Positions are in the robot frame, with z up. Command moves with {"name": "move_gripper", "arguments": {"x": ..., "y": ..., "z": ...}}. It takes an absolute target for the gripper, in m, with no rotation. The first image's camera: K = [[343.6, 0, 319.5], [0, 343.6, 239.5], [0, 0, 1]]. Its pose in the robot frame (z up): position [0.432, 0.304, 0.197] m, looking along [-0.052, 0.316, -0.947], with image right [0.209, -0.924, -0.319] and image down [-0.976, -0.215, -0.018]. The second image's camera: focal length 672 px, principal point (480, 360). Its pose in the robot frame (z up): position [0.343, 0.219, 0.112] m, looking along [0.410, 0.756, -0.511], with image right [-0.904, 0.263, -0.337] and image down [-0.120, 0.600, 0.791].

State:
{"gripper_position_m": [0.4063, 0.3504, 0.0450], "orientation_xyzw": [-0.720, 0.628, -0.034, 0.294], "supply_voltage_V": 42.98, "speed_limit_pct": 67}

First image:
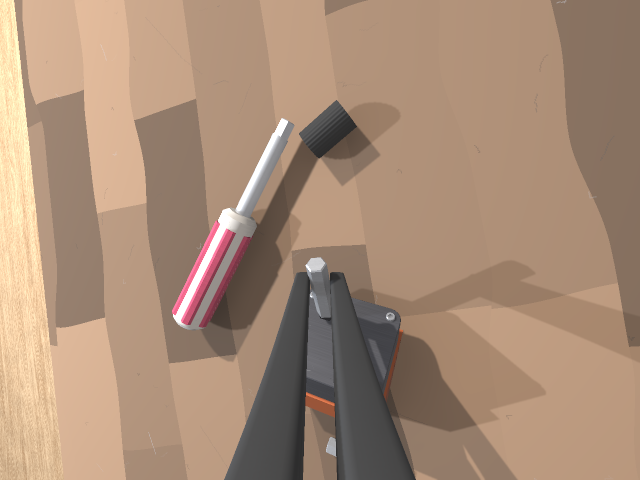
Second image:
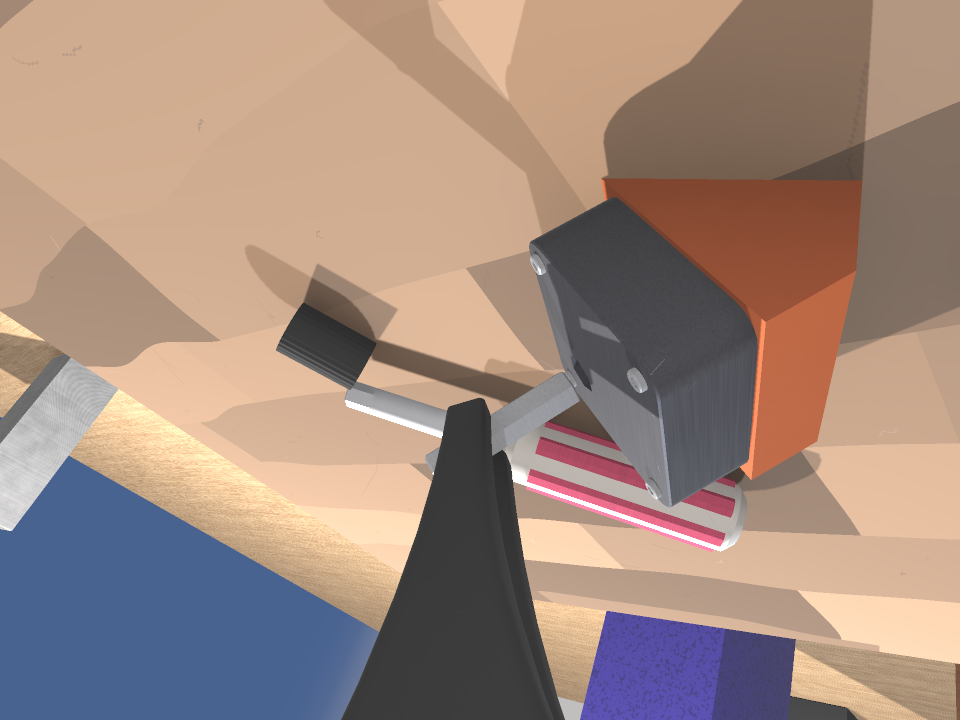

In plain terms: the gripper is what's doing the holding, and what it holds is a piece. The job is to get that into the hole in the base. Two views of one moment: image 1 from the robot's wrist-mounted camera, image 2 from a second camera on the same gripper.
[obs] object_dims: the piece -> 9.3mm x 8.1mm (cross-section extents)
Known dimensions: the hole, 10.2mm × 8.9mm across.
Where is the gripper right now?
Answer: [0.4063, 0.3504, 0.0450]
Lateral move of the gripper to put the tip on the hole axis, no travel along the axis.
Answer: {"name": "move_gripper", "arguments": {"x": 0.4074, "y": 0.3504, "z": 0.0439}}
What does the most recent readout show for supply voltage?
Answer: 42.98 V
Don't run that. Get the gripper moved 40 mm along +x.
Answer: {"name": "move_gripper", "arguments": {"x": 0.4463, "y": 0.3504, "z": 0.0450}}
